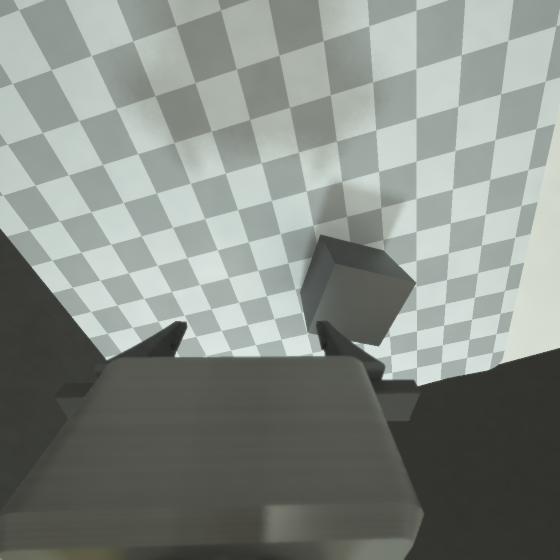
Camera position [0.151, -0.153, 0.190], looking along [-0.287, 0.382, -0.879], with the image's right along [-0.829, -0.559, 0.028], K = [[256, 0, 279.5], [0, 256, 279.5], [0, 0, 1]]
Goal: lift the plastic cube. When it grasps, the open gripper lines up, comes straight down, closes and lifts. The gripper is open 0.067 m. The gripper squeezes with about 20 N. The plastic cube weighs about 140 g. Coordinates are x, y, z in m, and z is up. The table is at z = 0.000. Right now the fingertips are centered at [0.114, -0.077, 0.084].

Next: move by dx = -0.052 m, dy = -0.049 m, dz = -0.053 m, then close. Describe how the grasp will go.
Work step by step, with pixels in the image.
Open fingertips: [311, 260] and [407, 260]
Their height above the table: 0.031 m
Way in: clear.
The fingers overlap it by 0.023 m from their tips.
Width at the pads: 0.053 m
Once gripped, the pads press on it about 20° from head-on.
Weight: about 140 g
Center of mass: [348, 288], 0.025 m horizontally from the middle of where it's gripped
The pads can hold that.
Answer: It's held firmly, and lifts cleanly.
